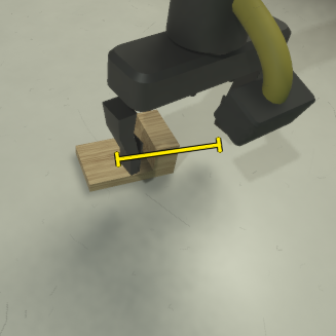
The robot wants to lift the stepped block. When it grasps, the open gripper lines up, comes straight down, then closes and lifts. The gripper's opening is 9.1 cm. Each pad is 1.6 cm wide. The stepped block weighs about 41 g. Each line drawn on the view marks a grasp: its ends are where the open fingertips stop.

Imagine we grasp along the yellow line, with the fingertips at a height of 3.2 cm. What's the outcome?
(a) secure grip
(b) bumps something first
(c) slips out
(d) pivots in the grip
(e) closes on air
a
